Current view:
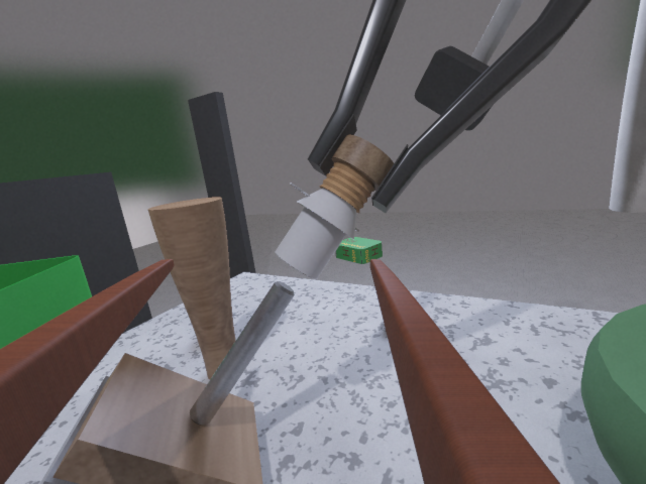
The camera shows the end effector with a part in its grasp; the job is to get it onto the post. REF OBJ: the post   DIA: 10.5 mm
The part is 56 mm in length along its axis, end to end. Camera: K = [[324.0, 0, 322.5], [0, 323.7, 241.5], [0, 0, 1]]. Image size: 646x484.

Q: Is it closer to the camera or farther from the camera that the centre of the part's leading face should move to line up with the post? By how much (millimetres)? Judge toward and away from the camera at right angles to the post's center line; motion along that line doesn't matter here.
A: farther, 5.8 mm

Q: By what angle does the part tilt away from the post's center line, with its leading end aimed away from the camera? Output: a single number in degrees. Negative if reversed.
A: 0
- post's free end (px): [286, 286]
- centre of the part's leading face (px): [295, 265]
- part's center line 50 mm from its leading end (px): [362, 165]
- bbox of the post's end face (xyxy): [278, 281, 293, 291]
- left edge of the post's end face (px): [278, 281]
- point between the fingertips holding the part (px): [347, 186]
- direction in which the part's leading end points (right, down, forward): [-0.55, 0.83, 0.03]
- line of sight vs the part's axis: 82°
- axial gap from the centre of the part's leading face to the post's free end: 10.9 mm
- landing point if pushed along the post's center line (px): [281, 286]
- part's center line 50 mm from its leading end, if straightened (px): [362, 165]
